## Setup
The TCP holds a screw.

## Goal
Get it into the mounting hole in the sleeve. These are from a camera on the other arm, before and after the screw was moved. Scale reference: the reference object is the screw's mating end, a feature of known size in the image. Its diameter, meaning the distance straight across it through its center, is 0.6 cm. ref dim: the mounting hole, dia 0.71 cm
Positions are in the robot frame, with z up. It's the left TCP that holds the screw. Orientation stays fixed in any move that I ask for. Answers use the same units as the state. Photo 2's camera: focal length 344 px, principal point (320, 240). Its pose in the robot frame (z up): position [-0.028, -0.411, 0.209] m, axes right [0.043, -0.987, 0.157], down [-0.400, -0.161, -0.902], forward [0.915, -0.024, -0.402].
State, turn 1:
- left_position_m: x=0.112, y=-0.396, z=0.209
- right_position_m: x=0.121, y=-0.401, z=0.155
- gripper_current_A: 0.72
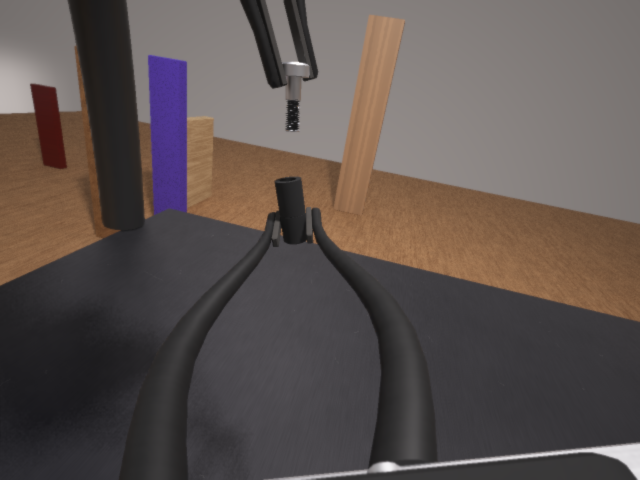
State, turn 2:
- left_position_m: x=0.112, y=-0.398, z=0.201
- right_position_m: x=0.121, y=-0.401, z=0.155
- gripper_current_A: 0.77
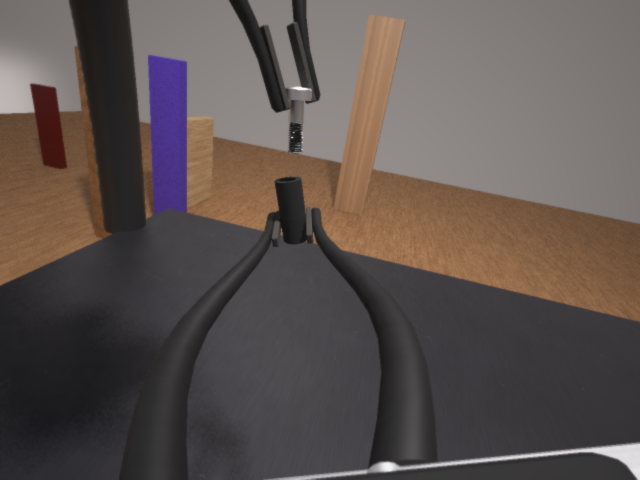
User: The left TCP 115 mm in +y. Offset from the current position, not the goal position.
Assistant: x=0.000, y=0.115, z=0.000
